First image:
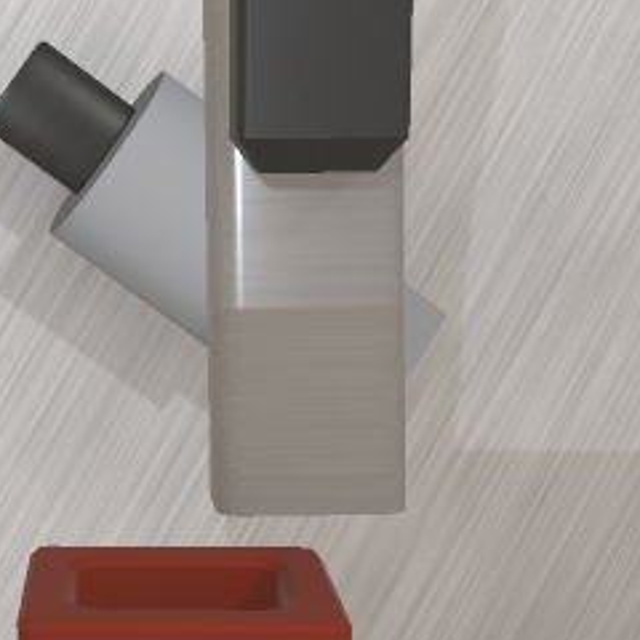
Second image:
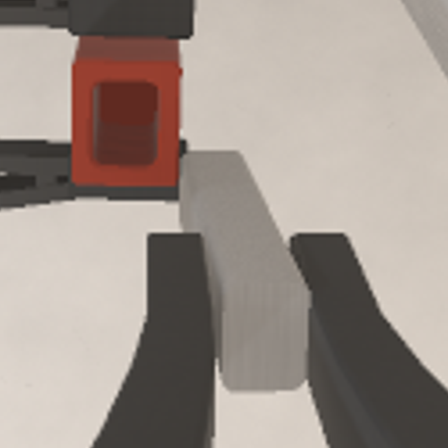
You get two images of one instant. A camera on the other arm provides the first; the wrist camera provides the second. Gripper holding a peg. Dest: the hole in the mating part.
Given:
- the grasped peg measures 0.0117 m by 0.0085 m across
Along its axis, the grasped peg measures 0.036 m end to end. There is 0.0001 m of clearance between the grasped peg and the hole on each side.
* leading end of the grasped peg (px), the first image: (304, 503)
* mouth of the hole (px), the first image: (178, 581)
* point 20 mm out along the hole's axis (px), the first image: (181, 230)
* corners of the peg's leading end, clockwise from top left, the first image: (207, 493), (383, 490), (410, 513), (219, 517)
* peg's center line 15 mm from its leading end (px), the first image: (302, 269)
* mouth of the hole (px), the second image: (125, 125)
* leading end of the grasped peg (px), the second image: (211, 191)
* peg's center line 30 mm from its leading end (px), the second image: (253, 305)
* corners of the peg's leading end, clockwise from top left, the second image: (180, 150), (244, 149), (242, 231), (179, 233)
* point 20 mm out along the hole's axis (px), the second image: (122, 186)
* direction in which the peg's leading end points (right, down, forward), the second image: [-0.08, -0.23, 0.97]
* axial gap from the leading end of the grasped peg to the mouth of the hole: 1.5 mm
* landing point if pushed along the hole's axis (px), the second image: (211, 187)
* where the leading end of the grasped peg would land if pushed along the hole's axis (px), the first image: (304, 525)
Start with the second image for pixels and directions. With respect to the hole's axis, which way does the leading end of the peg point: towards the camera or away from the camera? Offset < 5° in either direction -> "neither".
neither
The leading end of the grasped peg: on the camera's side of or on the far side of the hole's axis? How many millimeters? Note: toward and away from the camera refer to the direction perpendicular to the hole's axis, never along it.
far side, 9.5 mm
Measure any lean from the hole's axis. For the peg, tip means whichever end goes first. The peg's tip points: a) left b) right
a
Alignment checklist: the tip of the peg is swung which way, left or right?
left
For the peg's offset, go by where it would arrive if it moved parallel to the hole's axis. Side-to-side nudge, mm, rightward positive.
-10.9 mm
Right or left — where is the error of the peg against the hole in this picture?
Right
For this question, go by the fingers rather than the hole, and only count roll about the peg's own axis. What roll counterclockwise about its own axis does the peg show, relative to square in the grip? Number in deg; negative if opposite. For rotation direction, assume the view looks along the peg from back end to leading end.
0
